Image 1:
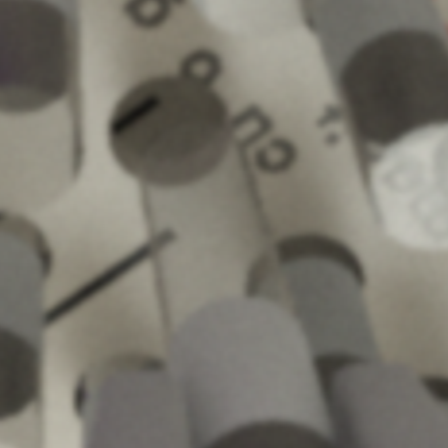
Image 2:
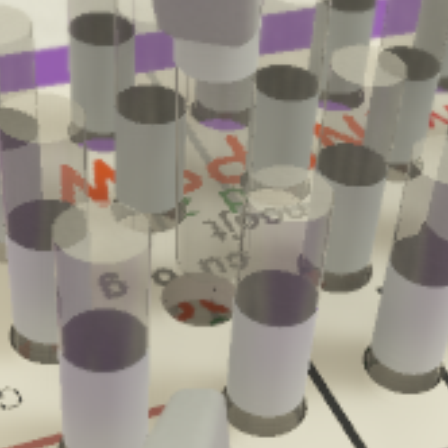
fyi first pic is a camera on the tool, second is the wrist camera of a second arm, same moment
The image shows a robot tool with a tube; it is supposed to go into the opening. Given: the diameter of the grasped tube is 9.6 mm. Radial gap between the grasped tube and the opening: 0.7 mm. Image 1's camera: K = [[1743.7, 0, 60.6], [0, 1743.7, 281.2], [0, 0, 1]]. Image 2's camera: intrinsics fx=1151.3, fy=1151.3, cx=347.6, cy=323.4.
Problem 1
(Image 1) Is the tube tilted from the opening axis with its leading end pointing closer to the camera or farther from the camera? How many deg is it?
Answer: farther, 2.4°

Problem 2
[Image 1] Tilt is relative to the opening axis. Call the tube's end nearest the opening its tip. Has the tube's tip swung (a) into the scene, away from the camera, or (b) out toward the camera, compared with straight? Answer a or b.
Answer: a

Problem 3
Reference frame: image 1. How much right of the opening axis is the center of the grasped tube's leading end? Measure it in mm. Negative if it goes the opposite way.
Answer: 1.5

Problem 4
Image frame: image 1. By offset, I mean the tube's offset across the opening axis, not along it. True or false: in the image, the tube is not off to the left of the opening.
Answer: True

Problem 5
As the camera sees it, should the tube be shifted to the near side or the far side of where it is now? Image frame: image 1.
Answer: the near side

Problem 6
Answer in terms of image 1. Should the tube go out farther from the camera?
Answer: No
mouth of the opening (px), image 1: (169, 132)
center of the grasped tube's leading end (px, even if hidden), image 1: (192, 168)
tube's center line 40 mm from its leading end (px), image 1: (255, 436)
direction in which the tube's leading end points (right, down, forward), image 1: [-0.04, -0.49, 0.87]
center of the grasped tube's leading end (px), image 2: (212, 263)
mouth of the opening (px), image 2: (201, 298)
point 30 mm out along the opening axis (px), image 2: (213, 113)
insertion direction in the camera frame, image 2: [-0.13, 0.72, 0.68]
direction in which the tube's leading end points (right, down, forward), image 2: [-0.09, 0.75, 0.66]
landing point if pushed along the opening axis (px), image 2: (210, 292)
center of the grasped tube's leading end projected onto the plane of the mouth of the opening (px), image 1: (188, 139)
